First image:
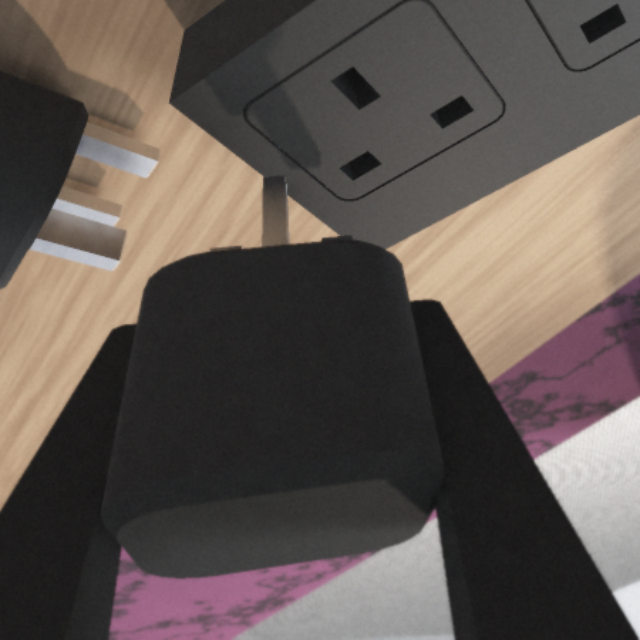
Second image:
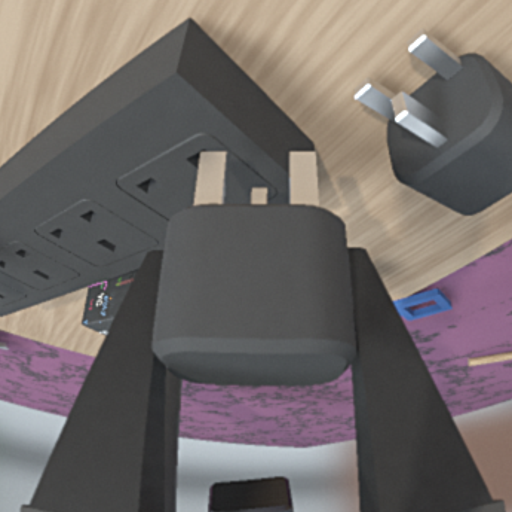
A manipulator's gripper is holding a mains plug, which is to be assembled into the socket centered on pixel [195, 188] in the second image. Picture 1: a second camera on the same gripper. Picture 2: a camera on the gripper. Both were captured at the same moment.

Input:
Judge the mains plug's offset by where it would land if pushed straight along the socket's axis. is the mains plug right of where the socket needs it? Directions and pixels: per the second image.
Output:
yes
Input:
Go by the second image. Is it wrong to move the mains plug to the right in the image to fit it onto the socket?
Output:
Yes
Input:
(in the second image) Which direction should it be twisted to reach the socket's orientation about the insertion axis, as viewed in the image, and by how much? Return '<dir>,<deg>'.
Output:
counterclockwise,35.7
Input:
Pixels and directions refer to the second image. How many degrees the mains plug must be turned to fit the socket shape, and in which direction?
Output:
35.7° counterclockwise
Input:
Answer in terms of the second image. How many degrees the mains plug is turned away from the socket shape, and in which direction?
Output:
35.7° clockwise
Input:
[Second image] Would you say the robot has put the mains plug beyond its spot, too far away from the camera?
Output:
No
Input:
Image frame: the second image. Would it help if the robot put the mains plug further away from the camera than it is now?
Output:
Yes
